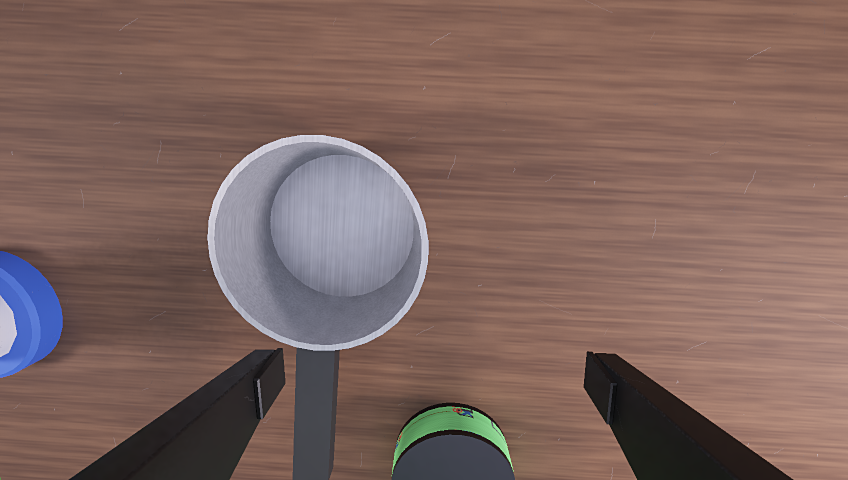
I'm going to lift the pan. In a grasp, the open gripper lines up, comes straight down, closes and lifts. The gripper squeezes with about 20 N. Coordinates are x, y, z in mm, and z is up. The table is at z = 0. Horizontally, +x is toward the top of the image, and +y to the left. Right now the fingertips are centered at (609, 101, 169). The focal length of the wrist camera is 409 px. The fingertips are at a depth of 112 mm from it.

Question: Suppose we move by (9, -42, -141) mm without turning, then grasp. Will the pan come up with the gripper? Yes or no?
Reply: No

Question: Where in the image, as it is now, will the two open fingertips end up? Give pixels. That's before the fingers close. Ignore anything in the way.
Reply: (435, 233) and (571, 233)

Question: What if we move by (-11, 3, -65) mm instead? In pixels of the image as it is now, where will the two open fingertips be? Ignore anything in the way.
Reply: (333, 311) and (522, 313)

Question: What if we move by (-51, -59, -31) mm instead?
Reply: (482, 449) and (705, 453)

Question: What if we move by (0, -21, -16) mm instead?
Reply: (368, 340) and (634, 343)

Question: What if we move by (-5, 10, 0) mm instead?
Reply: (249, 380) and (544, 384)

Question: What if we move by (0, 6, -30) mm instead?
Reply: (297, 320) and (534, 323)

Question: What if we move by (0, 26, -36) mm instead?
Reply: (250, 313) and (475, 315)

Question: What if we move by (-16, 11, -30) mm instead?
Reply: (287, 362) and (518, 365)
